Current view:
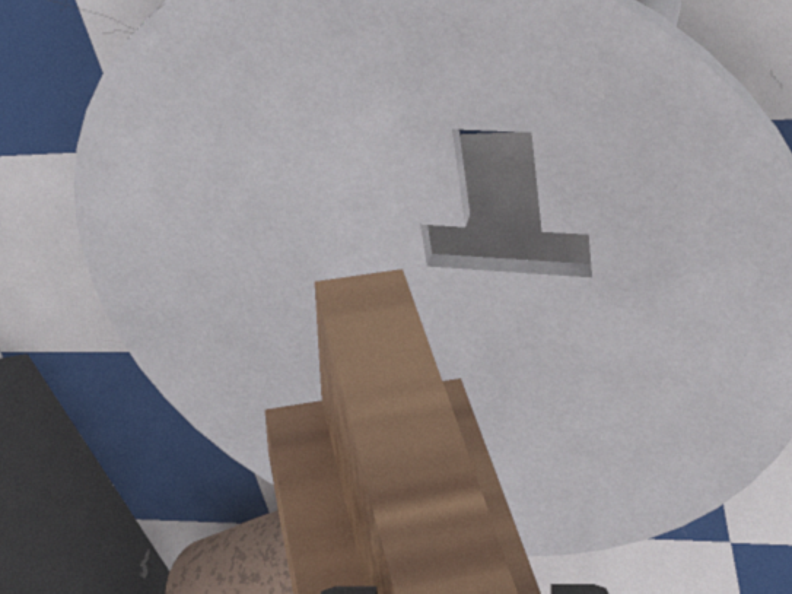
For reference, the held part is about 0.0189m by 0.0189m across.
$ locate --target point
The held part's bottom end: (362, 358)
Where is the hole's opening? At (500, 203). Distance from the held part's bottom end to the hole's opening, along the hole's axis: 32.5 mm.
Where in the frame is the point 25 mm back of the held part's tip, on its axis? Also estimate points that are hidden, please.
(417, 552)
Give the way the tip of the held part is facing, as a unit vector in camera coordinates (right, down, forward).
[-0.23, -0.42, 0.88]
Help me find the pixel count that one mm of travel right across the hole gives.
8.9
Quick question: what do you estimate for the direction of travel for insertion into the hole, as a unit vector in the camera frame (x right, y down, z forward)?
[0.23, -0.50, 0.83]
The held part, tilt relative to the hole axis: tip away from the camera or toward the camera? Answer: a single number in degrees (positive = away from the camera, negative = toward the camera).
14
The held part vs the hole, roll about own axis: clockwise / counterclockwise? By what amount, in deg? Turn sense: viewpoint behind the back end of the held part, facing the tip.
clockwise, 6 degrees
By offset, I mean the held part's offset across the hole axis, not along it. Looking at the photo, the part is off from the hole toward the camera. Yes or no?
Yes
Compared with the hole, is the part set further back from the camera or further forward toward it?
Further forward
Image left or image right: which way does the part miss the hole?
Image left
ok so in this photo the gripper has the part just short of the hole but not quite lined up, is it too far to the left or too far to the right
too far to the left
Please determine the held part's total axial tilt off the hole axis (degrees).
28 degrees
